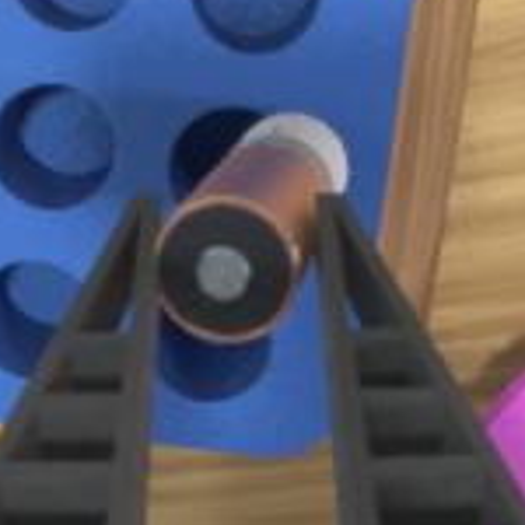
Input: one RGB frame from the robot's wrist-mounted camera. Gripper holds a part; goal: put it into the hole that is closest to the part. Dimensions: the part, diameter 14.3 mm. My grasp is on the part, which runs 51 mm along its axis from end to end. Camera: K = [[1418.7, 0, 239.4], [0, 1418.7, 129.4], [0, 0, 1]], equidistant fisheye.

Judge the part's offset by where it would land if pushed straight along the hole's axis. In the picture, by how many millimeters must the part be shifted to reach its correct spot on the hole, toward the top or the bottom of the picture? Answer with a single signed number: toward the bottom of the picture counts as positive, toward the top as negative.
+1.0 mm
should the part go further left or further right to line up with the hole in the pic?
further left
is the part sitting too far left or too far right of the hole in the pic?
too far right
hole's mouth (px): (232,170)
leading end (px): (292,167)
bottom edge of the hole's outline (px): (232,233)
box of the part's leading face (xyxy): [237, 113, 347, 221]
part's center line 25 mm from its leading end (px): (263,211)
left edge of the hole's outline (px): (167,170)
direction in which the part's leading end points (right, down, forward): [0.16, -0.17, 0.97]
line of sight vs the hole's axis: 11°
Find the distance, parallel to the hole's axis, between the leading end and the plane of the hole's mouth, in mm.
Hard to tell when looking along the axis: about 0 to 8 mm. A side view would help.
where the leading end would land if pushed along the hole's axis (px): (291,163)
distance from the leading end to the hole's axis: 7.7 mm
